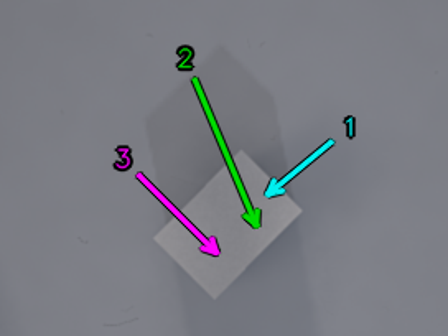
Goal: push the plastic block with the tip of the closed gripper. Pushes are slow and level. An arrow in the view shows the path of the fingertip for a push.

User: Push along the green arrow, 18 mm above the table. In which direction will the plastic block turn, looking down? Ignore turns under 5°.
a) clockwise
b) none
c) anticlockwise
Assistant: a
